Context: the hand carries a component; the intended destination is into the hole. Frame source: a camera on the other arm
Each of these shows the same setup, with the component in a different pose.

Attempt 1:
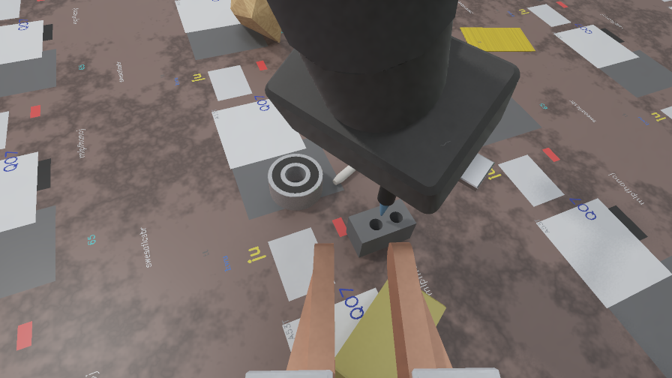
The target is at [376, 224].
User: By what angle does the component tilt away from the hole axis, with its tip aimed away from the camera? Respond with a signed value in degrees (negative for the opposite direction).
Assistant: 0
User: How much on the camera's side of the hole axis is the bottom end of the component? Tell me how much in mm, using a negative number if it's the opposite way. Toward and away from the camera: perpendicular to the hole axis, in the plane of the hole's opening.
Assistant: -4.5

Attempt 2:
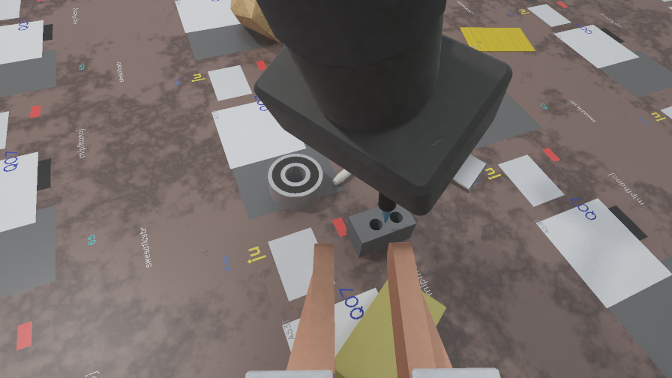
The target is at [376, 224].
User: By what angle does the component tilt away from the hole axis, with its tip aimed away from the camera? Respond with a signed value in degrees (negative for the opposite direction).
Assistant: -1
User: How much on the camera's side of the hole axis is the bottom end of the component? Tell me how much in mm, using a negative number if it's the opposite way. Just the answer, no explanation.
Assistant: +1.5

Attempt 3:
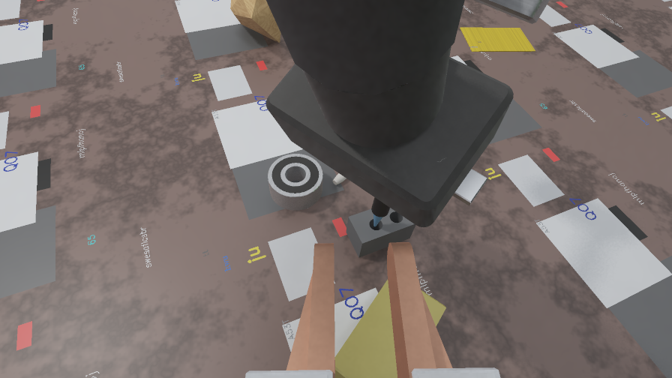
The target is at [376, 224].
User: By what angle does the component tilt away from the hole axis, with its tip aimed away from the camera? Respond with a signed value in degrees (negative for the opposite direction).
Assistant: -2
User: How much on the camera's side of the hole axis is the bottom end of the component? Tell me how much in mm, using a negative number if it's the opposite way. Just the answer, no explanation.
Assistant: +1.4

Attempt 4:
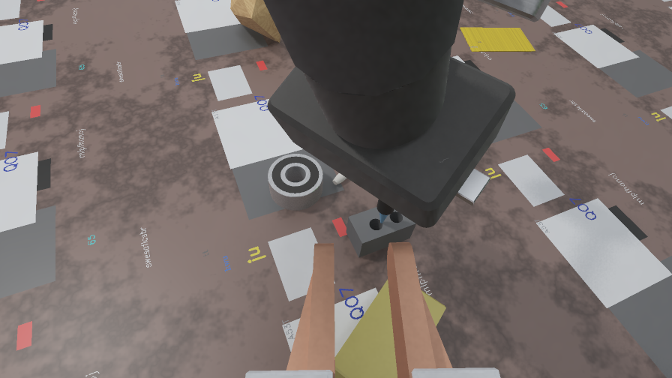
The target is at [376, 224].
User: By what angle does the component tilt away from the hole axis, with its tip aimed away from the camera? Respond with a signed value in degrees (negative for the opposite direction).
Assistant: +2
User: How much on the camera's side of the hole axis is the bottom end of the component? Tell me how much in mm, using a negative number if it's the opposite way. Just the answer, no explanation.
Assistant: -3.1

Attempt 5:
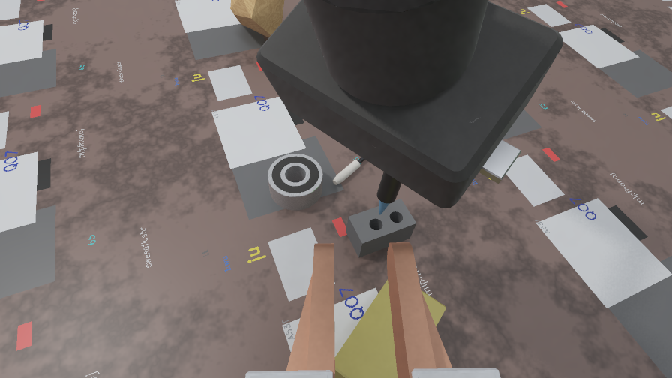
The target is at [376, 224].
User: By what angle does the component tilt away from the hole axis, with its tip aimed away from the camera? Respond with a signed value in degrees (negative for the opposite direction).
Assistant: -1
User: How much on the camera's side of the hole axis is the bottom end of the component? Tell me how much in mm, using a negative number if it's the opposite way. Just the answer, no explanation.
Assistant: +8.2

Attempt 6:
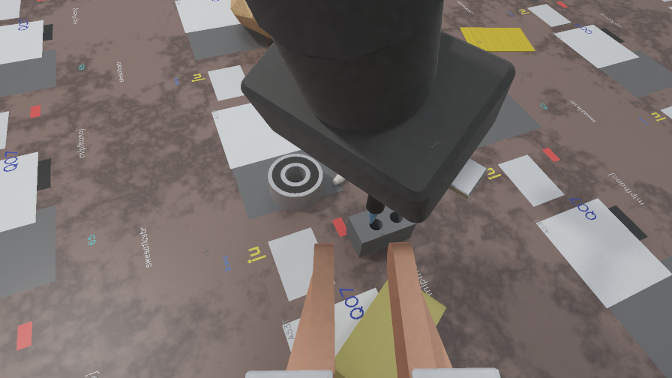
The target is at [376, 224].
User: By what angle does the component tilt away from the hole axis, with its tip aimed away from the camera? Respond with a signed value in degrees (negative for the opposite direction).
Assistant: 0
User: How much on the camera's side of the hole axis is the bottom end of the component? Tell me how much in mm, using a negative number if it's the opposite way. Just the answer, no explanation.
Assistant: +8.7

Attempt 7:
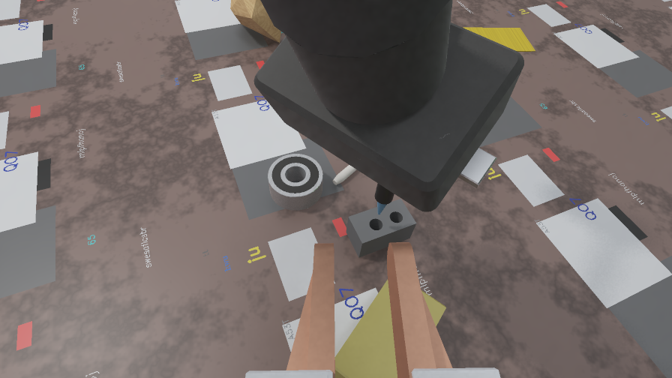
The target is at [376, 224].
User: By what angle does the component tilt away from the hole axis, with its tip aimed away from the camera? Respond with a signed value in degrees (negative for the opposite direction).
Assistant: 0
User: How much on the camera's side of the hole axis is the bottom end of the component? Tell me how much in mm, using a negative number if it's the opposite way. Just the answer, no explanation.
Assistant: 0.0

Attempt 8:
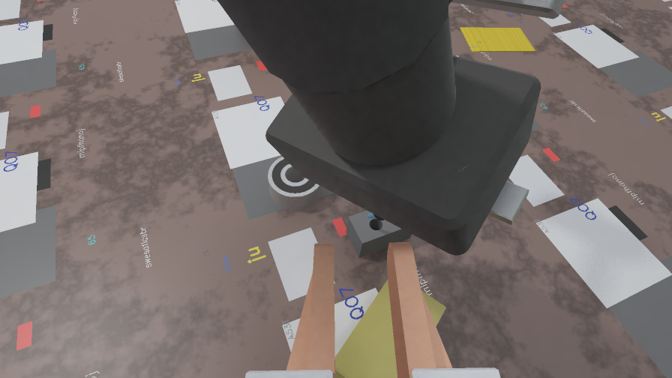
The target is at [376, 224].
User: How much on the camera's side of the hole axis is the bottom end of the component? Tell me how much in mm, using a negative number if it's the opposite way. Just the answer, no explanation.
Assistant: +4.6
